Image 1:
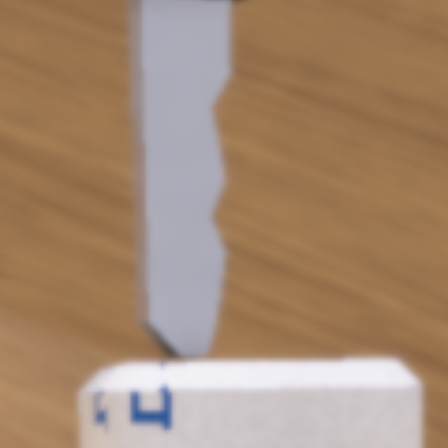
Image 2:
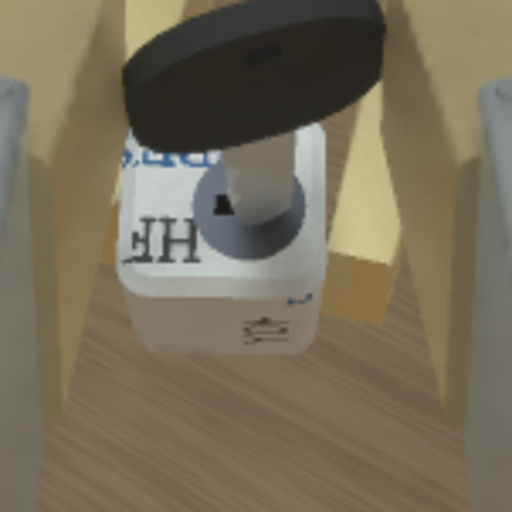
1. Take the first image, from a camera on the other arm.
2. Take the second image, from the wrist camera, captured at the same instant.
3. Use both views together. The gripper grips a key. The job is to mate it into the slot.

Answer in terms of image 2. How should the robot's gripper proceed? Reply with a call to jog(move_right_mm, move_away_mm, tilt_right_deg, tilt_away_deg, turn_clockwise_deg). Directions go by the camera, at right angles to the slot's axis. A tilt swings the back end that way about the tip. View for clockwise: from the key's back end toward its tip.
jog(-0.8, 1.7, 0, 0, 17)
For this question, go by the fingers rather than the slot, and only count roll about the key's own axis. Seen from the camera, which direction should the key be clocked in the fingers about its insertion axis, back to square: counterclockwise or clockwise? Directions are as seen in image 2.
clockwise
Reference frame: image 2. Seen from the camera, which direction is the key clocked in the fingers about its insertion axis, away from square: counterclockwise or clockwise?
counterclockwise
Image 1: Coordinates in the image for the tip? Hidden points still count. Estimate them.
(188, 357)
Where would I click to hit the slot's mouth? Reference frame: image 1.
(201, 366)
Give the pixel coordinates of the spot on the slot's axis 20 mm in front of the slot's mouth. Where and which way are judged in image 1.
(196, 129)
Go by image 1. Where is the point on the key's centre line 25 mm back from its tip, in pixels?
(181, 62)
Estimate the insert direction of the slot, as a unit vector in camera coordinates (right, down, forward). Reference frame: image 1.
[0.02, 0.99, 0.14]
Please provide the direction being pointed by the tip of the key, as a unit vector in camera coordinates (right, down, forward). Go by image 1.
[0.02, 0.99, 0.14]
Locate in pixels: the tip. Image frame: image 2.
(255, 215)
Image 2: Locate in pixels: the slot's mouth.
(249, 205)
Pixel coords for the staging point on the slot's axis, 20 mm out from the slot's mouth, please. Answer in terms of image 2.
(248, 148)
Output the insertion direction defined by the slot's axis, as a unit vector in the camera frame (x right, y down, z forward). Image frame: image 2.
[-0.01, 0.42, 0.91]
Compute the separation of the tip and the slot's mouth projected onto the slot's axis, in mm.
0.9 mm
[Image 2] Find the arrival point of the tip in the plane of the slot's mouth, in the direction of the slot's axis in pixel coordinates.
(255, 218)
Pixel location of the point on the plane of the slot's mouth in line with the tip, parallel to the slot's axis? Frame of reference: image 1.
(188, 367)
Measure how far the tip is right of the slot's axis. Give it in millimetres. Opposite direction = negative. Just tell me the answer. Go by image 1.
-1.2
